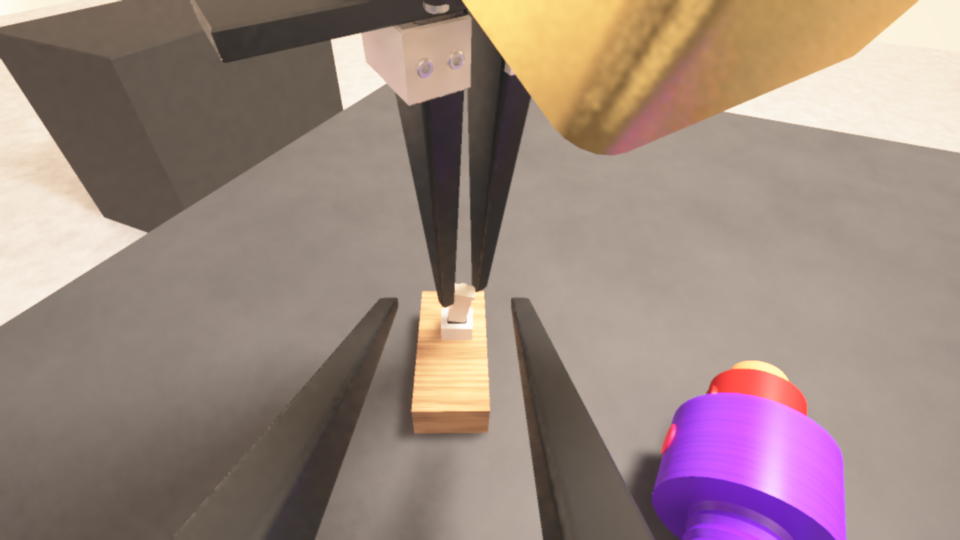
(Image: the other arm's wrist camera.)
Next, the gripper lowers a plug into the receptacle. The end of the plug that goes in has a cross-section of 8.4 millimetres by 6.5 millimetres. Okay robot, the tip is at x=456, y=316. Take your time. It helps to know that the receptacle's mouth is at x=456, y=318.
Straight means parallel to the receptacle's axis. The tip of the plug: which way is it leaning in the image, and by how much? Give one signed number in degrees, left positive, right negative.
11°
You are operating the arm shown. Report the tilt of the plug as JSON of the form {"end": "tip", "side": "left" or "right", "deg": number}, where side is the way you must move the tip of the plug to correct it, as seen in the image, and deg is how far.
{"end": "tip", "side": "right", "deg": 11}
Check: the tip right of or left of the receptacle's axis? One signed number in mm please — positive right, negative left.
-0.3
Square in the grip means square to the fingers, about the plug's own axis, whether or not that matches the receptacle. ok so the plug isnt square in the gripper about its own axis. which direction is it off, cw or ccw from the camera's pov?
cw
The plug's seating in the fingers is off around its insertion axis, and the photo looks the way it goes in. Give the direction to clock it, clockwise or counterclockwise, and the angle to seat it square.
counterclockwise, 32°
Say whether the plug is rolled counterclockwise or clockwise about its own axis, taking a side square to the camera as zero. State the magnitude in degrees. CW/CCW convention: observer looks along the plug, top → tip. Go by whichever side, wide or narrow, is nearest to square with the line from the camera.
Counterclockwise, 11 degrees
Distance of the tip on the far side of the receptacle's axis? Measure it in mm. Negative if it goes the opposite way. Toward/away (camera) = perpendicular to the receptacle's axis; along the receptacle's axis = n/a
0.0
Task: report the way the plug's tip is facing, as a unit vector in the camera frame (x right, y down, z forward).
[-0.22, 0.73, 0.65]
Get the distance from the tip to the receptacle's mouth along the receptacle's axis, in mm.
0.9 mm
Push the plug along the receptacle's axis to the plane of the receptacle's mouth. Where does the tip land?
x=456, y=318
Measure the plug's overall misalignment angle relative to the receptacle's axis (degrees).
11 degrees
